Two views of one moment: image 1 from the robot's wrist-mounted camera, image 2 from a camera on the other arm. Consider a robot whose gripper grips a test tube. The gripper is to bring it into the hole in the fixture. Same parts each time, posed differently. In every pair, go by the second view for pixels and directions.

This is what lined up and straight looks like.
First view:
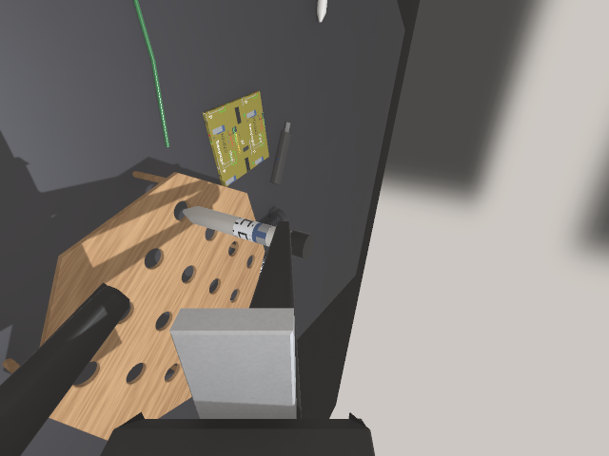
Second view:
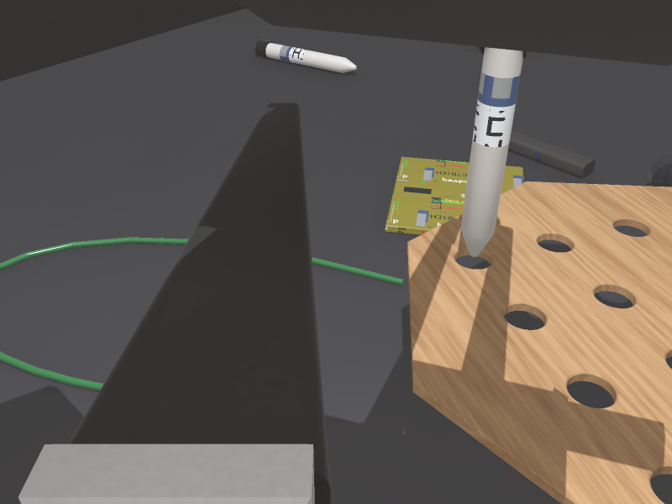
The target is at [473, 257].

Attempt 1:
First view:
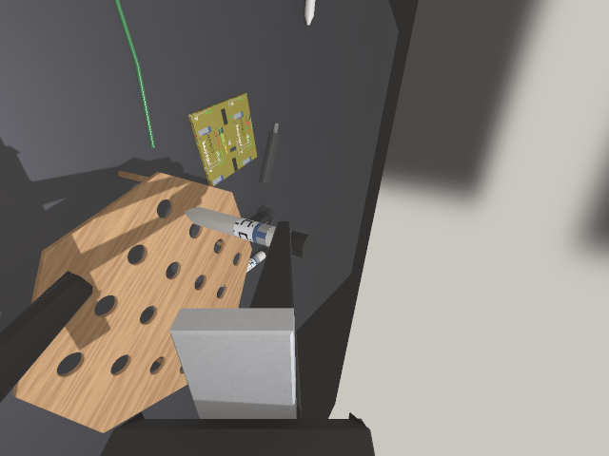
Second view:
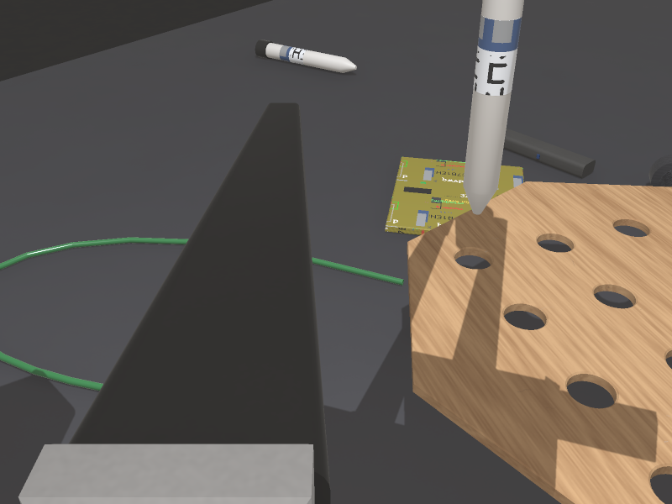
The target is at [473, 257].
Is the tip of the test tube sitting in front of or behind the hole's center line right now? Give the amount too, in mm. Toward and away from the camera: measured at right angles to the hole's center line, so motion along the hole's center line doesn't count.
Behind, 2 mm

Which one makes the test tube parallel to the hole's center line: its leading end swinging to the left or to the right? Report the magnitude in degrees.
Left, 1 degree

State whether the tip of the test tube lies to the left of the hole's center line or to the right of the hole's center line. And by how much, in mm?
Left, 1 mm
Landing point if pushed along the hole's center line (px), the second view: [470, 255]

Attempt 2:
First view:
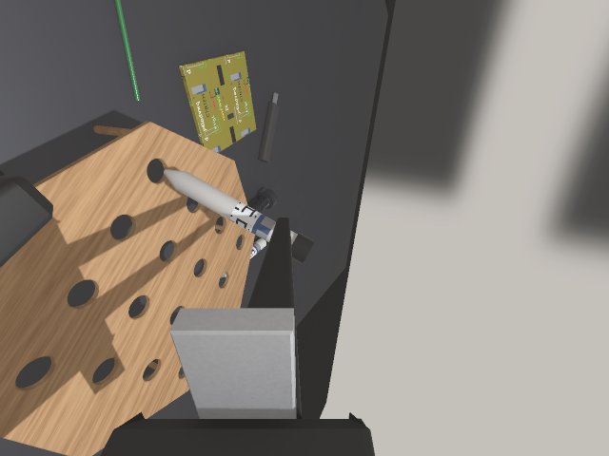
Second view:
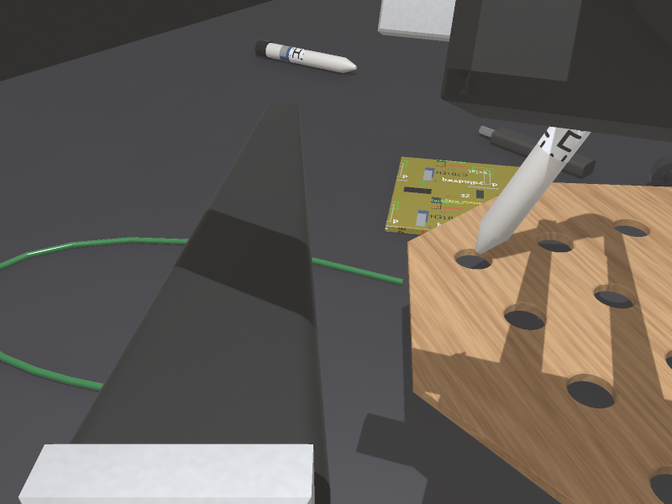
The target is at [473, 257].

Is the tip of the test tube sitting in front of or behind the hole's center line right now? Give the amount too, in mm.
Behind, 4 mm

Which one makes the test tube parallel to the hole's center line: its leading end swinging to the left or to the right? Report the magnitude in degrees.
Right, 25 degrees

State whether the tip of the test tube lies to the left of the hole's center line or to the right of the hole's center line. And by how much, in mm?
Right, 2 mm
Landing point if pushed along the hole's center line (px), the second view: [478, 253]

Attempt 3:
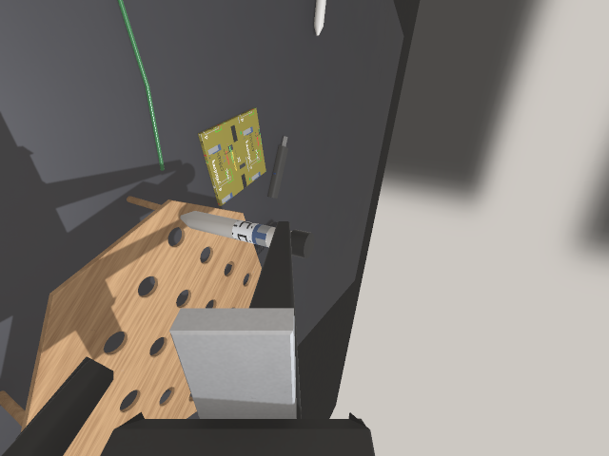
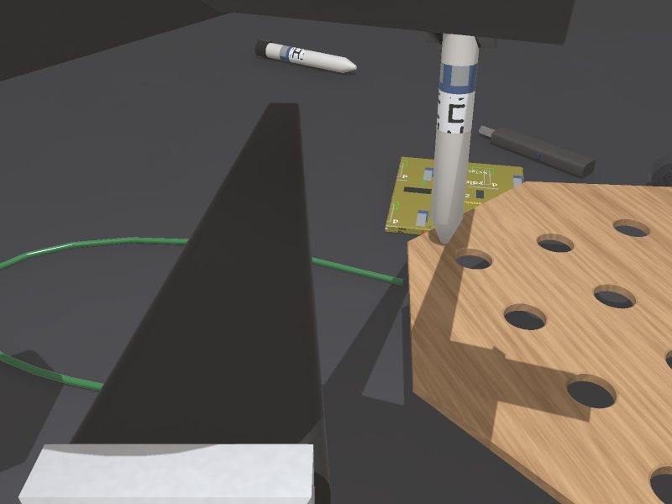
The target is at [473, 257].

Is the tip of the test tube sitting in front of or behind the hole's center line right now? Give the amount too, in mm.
Behind, 9 mm

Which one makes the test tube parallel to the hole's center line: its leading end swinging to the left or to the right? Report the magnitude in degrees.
Left, 2 degrees

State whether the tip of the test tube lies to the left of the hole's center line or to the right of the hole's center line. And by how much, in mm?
Left, 13 mm
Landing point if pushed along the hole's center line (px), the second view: [444, 242]

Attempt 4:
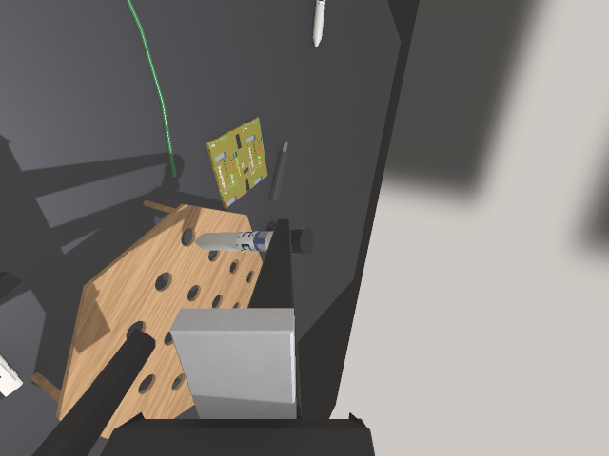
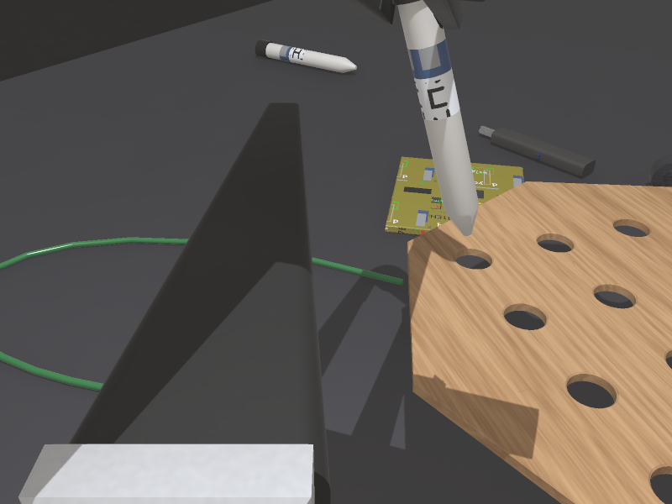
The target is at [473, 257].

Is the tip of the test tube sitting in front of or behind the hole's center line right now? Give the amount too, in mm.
In front, 5 mm

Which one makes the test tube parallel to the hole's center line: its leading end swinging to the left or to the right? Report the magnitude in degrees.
Left, 17 degrees

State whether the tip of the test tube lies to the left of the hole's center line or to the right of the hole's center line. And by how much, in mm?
Left, 4 mm
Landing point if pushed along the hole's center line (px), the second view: [463, 263]

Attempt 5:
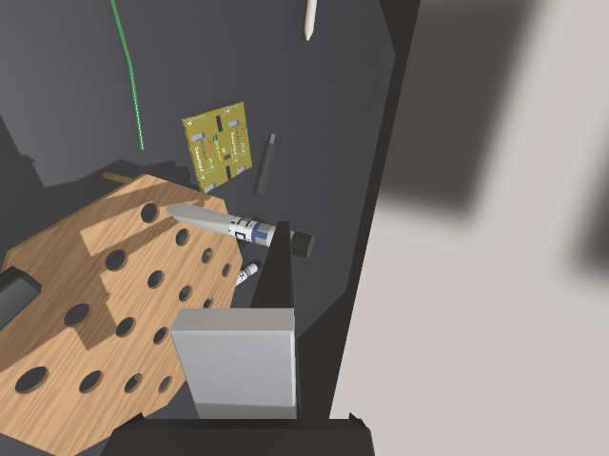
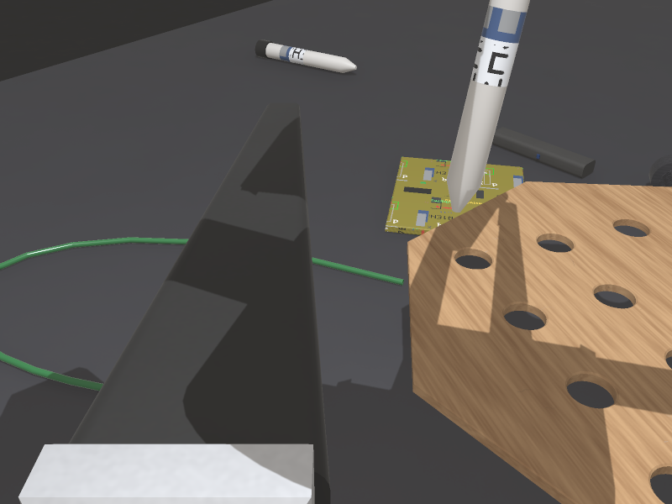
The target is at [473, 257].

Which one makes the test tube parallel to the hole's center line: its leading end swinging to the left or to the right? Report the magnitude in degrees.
Right, 6 degrees

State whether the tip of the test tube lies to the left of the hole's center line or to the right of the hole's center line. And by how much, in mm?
Left, 9 mm
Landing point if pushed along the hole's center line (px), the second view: [450, 255]
